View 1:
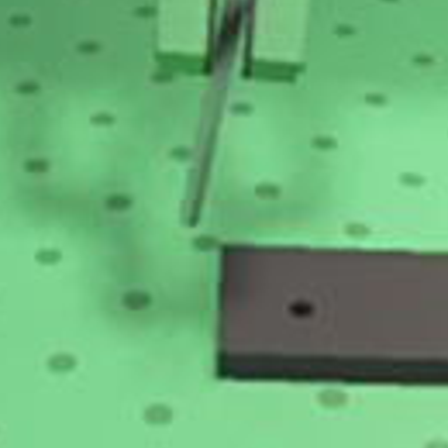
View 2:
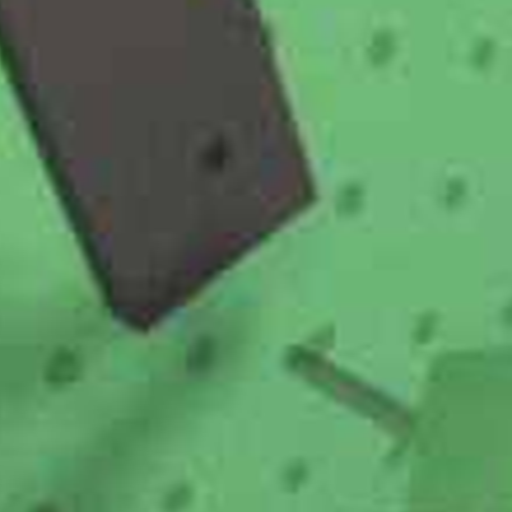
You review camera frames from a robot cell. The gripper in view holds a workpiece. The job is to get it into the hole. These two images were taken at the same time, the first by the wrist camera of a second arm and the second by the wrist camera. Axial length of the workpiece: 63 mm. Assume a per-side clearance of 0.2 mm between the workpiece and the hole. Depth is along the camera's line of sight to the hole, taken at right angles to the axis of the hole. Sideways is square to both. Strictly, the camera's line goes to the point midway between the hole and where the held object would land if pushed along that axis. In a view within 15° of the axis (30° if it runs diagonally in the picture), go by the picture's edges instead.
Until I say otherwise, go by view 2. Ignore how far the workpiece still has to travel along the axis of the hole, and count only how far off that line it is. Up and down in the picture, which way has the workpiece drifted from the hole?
Down
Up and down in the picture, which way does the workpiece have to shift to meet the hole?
Up
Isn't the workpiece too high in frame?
No
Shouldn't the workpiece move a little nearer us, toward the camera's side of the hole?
Yes
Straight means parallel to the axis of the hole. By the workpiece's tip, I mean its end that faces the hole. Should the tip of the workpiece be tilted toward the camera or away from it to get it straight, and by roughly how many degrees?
Toward the camera, 11°
